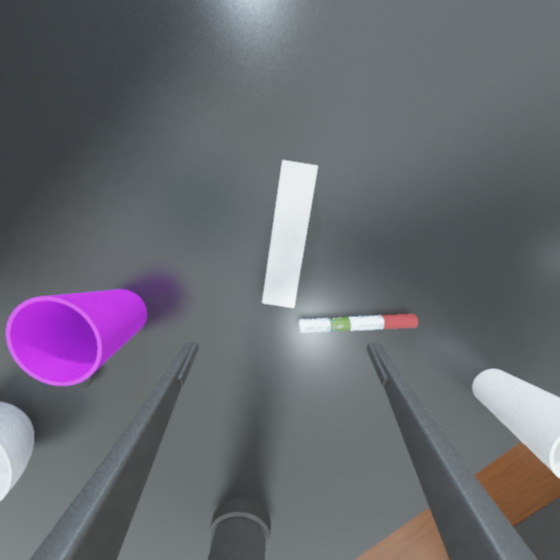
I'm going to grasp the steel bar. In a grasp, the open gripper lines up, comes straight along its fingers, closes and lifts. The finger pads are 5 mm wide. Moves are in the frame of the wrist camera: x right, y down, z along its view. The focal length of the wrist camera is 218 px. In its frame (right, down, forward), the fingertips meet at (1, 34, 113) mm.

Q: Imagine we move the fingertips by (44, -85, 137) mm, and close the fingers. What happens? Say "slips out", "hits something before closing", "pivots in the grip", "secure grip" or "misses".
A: hits something before closing
